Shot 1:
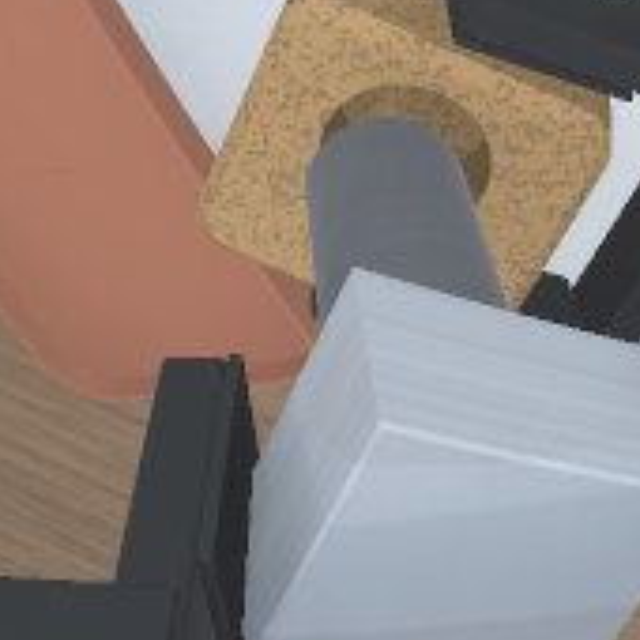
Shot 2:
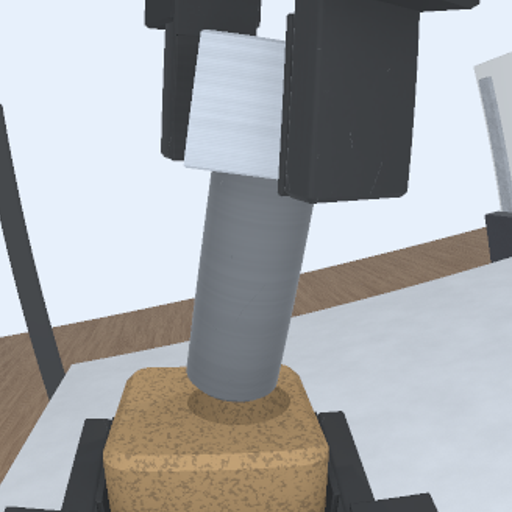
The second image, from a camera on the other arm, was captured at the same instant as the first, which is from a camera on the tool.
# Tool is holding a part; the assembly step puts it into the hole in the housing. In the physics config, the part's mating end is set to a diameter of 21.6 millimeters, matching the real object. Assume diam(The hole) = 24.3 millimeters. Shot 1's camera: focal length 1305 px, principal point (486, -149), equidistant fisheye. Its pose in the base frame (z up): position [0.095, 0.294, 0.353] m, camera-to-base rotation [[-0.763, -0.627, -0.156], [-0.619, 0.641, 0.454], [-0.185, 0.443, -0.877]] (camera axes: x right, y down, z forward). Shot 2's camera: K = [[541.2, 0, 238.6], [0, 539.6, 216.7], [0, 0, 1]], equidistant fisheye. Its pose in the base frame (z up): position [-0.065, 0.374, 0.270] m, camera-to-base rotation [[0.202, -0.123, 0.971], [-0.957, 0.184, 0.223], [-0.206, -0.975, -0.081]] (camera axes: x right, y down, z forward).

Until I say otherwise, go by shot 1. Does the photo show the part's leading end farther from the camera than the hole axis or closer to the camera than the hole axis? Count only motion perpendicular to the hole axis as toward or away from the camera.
Farther
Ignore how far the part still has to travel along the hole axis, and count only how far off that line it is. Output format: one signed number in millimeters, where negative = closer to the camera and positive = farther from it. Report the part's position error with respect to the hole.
1
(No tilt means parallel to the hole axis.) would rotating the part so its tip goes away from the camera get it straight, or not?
no
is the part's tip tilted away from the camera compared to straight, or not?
yes
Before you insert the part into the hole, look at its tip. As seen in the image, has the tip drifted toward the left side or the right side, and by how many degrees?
The left side, 13 degrees
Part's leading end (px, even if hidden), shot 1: (383, 182)
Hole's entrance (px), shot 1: (405, 160)
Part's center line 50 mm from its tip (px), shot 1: (435, 413)
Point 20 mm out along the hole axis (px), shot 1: (386, 241)
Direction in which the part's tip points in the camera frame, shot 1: [-0.18, -0.26, 0.95]
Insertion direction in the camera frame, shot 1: [0.06, -0.31, 0.95]
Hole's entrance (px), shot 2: (238, 400)
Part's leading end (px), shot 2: (231, 377)
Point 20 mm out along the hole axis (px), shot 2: (237, 321)
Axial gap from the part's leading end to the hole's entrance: 5 mm
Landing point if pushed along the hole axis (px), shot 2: (231, 397)
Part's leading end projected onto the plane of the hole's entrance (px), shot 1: (387, 163)
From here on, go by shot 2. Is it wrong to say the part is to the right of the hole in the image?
Yes
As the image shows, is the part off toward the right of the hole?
No
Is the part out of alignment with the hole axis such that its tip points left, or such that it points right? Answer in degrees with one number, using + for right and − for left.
-9
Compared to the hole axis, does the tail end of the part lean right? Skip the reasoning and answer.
Yes
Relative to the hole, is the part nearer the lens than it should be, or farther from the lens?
Farther
